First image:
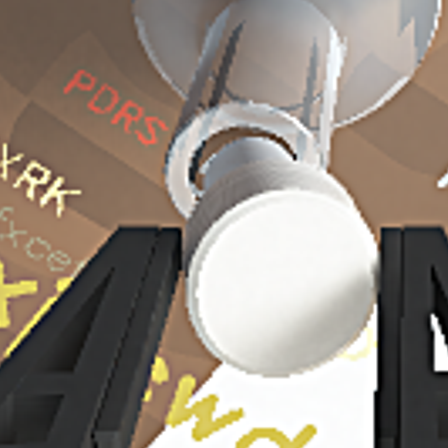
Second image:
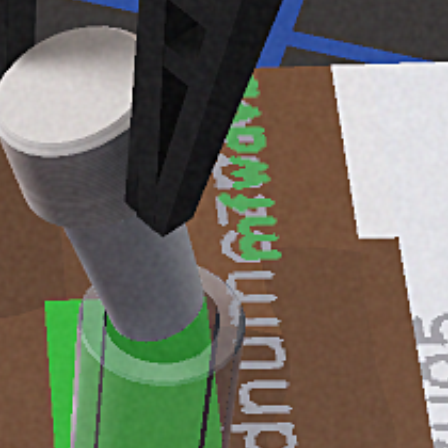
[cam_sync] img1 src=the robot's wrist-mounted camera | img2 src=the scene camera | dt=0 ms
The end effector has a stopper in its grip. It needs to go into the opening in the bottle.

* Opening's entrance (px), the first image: [244, 175]
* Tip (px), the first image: [251, 182]
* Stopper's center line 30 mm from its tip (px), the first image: [278, 263]
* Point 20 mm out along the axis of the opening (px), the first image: [224, 265]
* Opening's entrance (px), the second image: [161, 318]
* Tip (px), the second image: [156, 303]
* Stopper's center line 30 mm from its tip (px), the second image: [89, 129]
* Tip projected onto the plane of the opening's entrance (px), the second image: [155, 314]
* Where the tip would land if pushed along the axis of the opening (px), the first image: [252, 174]
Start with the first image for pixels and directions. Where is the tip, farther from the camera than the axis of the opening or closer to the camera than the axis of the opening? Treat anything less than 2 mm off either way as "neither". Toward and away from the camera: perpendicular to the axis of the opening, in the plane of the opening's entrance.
neither
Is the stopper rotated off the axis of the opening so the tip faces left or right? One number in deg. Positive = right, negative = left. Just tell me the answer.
-8.5
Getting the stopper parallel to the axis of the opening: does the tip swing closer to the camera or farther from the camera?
Closer
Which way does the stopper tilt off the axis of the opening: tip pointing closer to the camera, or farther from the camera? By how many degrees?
Farther, 16.0°
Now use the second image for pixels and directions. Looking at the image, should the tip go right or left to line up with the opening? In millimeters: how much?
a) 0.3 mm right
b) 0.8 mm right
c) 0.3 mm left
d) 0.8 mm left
b
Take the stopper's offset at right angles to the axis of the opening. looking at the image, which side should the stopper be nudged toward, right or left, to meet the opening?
right
